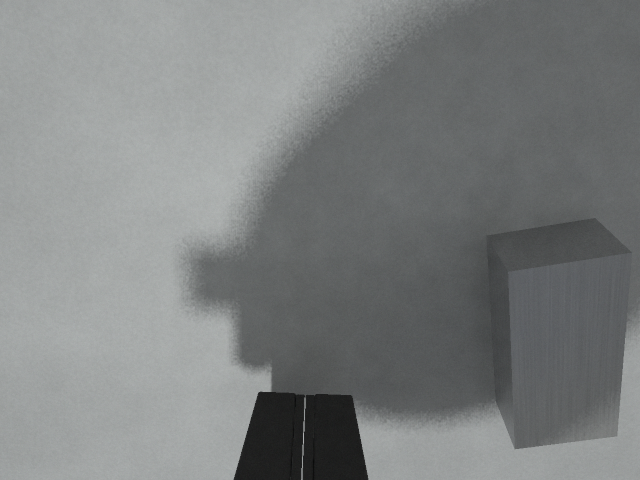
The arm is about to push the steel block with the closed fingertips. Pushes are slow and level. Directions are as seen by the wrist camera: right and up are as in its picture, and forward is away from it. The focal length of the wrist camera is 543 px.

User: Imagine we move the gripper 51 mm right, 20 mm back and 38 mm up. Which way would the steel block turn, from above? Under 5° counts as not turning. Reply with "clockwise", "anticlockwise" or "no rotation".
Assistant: clockwise

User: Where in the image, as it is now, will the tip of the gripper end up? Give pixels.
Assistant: (591, 231)

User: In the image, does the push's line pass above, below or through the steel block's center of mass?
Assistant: Above it
